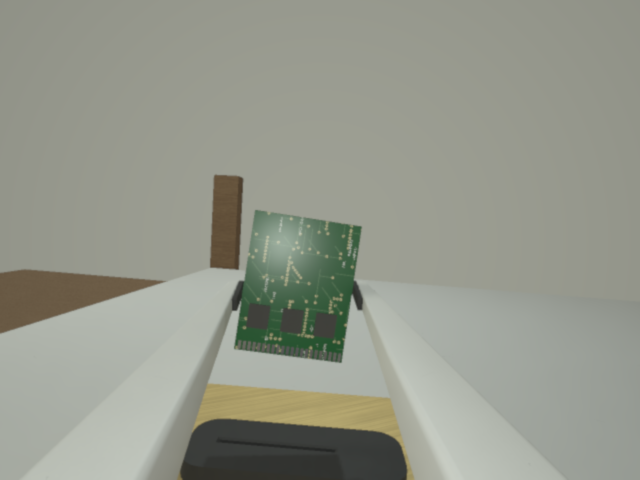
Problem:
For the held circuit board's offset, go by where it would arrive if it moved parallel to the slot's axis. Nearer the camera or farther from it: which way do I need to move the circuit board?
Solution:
Nearer the camera.

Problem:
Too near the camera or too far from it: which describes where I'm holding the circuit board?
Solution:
Too far from it.

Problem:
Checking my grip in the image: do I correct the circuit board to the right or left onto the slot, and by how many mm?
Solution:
Left, 2.5 mm

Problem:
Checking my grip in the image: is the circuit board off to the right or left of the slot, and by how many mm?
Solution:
Right, 2.5 mm

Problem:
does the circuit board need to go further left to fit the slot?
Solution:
yes

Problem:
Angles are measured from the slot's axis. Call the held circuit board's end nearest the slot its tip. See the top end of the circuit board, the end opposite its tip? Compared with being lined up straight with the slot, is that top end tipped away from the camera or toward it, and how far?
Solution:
Away from the camera, 4 degrees.

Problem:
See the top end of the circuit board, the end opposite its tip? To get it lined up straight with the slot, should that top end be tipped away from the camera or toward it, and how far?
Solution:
Toward the camera, 4 degrees.

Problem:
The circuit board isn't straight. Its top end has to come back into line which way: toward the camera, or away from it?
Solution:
toward

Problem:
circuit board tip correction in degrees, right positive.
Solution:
5

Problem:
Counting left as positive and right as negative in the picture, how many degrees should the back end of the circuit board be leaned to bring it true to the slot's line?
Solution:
5°
